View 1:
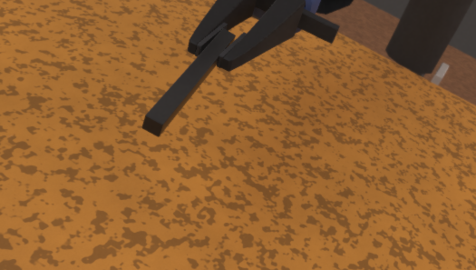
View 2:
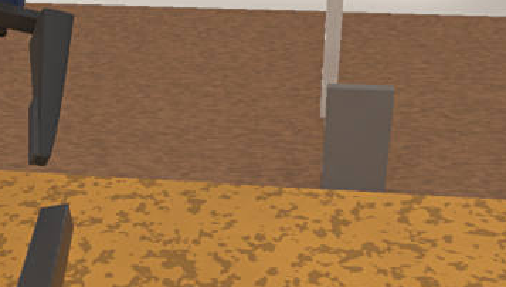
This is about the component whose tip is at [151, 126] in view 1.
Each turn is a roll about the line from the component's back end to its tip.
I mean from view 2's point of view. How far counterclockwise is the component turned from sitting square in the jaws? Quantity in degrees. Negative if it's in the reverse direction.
8
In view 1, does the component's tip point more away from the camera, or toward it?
toward
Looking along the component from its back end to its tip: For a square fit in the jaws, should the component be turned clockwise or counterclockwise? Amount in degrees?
8° clockwise
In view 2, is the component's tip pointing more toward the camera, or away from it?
away
